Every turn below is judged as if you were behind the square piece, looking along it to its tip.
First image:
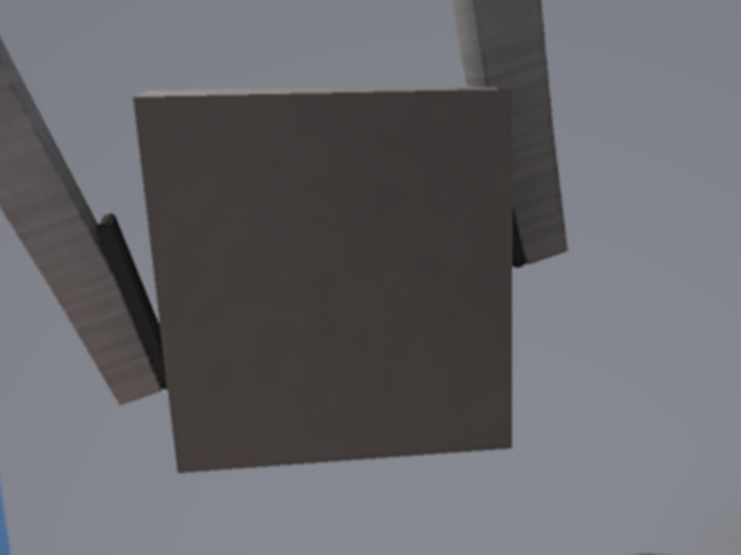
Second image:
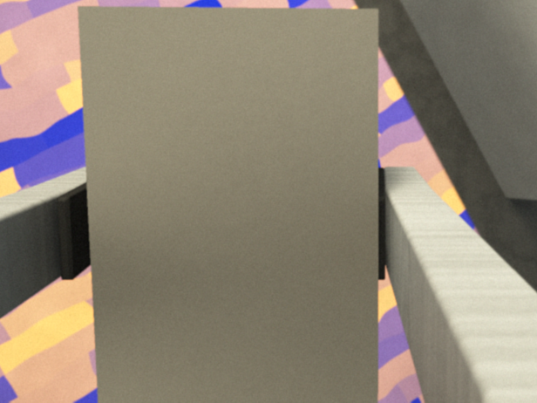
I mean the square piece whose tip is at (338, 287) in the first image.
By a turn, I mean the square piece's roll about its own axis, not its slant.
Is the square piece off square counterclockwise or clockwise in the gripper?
Counterclockwise
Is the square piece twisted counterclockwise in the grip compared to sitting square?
Yes
